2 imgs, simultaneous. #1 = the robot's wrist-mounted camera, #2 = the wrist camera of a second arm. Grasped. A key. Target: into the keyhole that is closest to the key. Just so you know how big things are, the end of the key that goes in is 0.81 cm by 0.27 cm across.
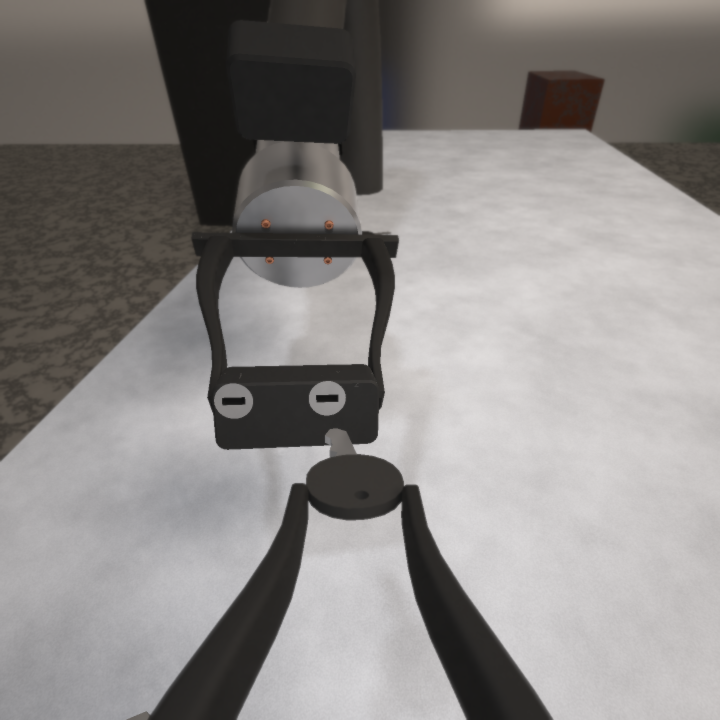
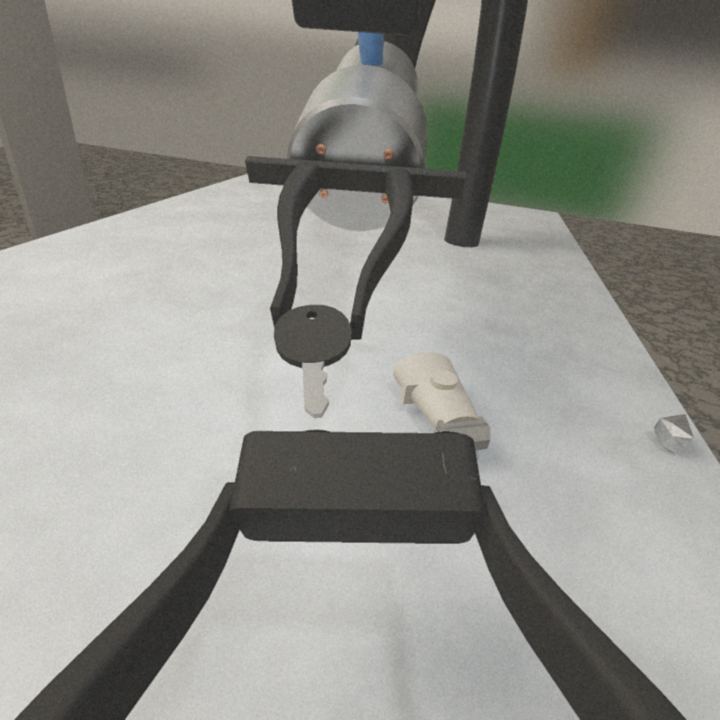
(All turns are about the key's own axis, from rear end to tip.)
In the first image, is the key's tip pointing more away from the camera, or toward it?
Away
